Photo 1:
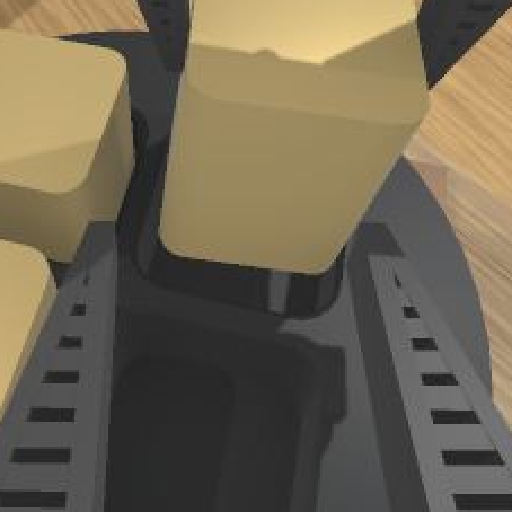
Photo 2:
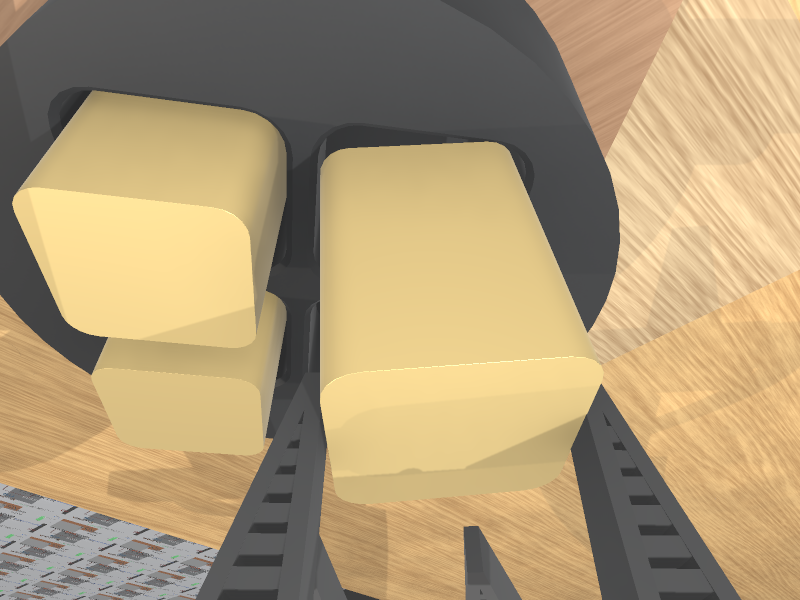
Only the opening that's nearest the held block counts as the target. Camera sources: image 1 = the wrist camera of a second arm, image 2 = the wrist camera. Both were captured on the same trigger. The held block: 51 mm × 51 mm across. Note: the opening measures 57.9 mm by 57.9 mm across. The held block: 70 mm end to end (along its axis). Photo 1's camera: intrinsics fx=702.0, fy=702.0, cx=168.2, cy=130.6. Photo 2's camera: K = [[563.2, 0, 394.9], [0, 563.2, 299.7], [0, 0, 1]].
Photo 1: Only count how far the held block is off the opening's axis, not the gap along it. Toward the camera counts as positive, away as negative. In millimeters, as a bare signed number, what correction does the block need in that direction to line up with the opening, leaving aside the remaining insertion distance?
4.3
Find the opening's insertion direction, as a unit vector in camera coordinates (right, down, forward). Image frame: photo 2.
[0.01, -0.74, 0.67]
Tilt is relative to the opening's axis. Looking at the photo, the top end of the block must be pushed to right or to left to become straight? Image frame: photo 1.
left
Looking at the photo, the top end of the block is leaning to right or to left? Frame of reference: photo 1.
right
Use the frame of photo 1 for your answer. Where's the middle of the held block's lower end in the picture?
[249, 188]
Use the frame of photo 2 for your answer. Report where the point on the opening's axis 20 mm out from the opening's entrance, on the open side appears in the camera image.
[413, 271]
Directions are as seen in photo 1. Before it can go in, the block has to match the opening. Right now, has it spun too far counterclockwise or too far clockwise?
counterclockwise
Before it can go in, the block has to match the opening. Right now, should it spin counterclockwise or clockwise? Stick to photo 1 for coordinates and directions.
clockwise
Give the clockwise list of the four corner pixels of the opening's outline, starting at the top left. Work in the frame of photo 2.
[319, 124], [538, 152], [482, 297], [311, 280]
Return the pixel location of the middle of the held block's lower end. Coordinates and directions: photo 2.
[415, 224]
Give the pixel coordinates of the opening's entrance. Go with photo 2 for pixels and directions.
[412, 223]
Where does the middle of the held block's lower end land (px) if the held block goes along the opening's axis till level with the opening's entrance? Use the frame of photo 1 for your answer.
[247, 197]
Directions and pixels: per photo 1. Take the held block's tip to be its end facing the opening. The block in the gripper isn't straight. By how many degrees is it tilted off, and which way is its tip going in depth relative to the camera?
2.4°, tip toward the camera
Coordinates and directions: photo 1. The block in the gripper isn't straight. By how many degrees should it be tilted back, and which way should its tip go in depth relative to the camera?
2.4°, tip away from the camera
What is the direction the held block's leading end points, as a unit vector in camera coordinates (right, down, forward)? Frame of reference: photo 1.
[-0.09, 0.59, 0.80]
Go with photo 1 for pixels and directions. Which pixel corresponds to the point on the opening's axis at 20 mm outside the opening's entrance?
[250, 174]
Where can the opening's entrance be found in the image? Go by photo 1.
[245, 209]
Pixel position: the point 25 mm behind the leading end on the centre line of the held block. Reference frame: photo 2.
[426, 285]
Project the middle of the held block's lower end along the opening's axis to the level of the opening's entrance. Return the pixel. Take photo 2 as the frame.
[415, 212]
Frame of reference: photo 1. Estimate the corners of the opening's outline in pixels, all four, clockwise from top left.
[175, 117], [350, 151], [330, 321], [127, 274]
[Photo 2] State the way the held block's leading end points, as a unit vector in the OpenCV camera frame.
[-0.09, -0.72, 0.69]
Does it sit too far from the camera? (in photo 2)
No.
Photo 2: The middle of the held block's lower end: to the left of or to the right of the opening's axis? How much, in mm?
0.9 mm right
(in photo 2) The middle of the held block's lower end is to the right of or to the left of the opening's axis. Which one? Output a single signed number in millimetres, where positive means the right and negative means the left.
+0.9
